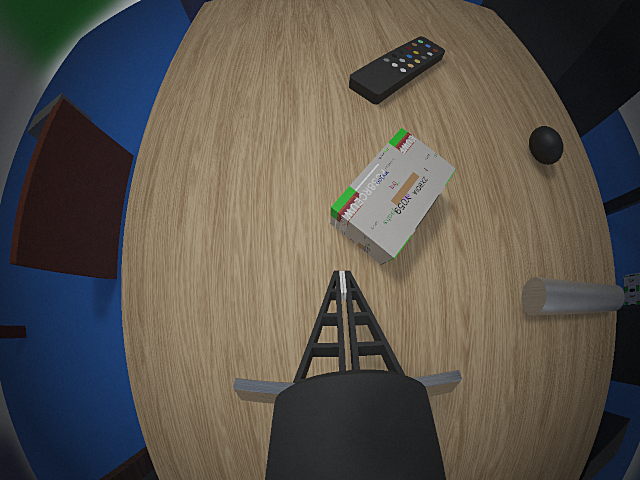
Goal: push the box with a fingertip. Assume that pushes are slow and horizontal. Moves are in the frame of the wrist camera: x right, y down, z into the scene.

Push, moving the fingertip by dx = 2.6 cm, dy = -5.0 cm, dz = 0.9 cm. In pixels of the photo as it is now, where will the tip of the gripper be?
(375, 205)

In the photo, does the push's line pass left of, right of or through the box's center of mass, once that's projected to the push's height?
Left of it

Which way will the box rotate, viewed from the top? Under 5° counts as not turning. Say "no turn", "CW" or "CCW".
CW
